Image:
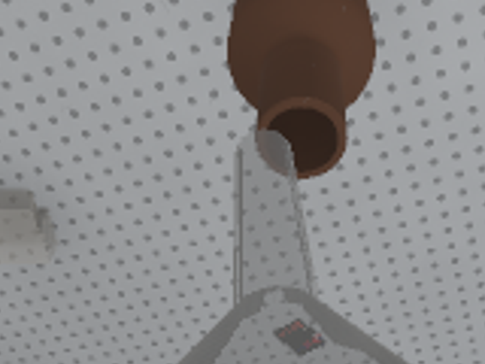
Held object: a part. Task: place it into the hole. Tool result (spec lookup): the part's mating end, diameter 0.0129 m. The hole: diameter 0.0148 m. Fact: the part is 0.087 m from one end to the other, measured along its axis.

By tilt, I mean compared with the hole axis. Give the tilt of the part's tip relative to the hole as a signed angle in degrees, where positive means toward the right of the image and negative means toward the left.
-5°

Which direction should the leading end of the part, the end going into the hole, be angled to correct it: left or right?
right

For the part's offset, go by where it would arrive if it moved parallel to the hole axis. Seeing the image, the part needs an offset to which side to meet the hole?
The right

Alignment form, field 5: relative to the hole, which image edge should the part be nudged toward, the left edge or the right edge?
Right edge

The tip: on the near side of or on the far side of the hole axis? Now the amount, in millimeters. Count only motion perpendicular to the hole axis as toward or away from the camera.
near side, 3.6 mm

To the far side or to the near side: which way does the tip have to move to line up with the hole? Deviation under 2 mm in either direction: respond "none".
far side

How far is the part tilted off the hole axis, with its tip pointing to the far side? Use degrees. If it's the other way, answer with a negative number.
-5

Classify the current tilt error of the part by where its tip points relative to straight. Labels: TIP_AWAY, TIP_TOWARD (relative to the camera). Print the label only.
TIP_TOWARD
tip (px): (263, 153)
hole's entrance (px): (301, 140)
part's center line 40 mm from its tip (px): (277, 320)
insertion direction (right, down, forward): [0.02, -0.67, 0.74]
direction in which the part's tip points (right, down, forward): [-0.07, -0.74, 0.67]
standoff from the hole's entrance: 11.2 mm
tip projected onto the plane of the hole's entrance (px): (265, 123)
